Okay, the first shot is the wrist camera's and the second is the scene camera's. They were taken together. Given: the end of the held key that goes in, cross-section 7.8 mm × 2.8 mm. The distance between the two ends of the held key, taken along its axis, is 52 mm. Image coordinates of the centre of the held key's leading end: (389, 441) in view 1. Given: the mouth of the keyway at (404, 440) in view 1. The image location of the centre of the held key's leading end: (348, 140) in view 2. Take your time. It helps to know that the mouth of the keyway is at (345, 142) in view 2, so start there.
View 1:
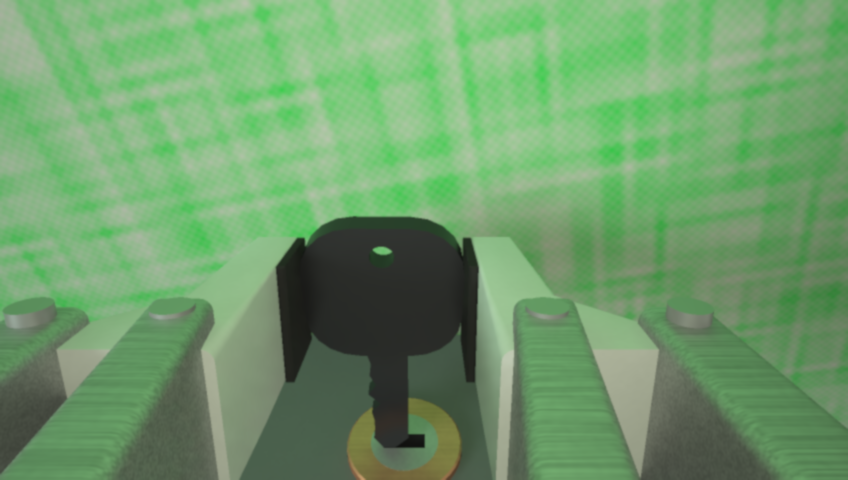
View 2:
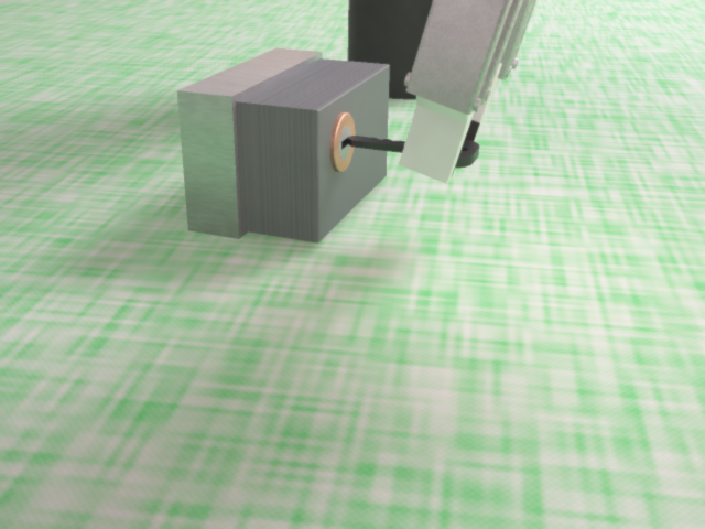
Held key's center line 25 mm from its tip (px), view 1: (386, 352)
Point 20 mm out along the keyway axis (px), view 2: (393, 148)
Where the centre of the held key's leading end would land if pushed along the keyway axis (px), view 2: (348, 139)

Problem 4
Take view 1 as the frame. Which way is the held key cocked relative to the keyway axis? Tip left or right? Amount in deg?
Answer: 1 degree left

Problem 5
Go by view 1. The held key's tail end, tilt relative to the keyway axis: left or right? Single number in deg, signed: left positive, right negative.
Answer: -1
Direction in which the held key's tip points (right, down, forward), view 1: [-0.01, 0.84, 0.54]

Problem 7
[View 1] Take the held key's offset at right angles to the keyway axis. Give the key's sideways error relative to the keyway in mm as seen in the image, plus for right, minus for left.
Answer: -3.1 mm
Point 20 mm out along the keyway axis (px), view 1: (402, 371)
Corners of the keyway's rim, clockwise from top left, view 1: (384, 434), (425, 434), (425, 447), (383, 447)
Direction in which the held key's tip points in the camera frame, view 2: [-0.94, -0.16, 0.32]
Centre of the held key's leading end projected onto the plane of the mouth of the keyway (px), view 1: (389, 442)
